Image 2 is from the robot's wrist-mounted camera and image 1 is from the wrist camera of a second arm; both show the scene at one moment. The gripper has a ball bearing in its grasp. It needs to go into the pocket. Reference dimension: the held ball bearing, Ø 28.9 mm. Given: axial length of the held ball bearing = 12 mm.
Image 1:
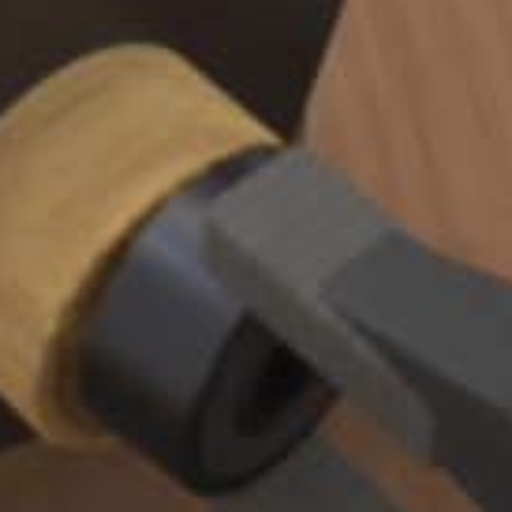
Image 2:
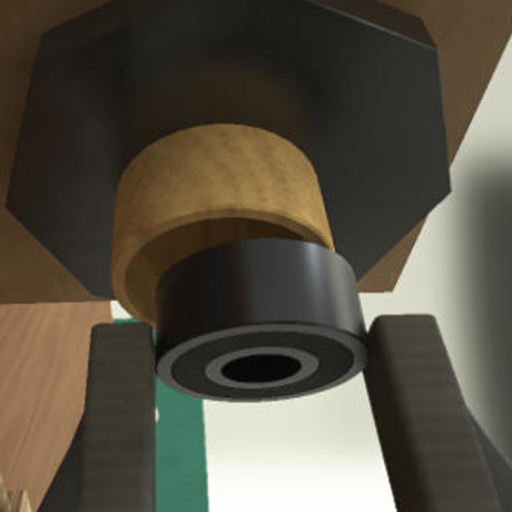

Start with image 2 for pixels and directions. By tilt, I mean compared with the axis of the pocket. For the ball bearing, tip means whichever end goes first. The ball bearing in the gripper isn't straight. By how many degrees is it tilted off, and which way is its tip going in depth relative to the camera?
6°, tip toward the camera
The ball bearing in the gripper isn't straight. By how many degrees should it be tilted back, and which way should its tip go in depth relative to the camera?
6°, tip away from the camera
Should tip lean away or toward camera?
away
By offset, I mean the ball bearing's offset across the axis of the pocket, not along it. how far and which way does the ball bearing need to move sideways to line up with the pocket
4 mm left
